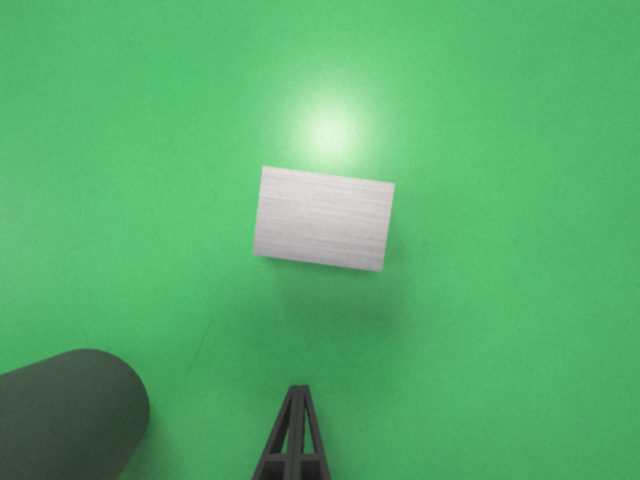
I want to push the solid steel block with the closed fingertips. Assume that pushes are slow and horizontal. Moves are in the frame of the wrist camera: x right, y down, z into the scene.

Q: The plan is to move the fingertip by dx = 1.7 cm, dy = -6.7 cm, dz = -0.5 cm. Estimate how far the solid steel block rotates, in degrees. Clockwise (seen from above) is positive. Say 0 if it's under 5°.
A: -43

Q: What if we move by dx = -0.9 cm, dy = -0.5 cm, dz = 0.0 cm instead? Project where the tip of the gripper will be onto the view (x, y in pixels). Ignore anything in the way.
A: (275, 379)
